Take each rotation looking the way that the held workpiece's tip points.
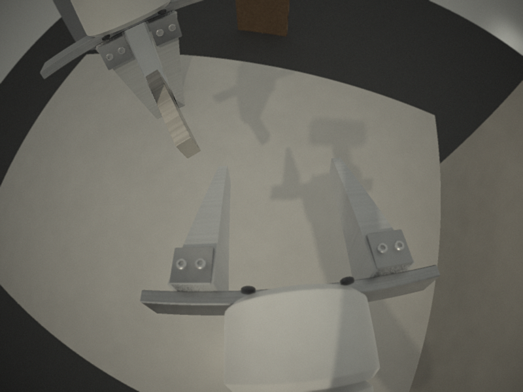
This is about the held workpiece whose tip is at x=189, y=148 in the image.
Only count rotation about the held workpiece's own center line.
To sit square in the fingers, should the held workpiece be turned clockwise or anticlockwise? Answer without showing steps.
Anticlockwise
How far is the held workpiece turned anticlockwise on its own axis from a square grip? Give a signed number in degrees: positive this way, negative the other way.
-8
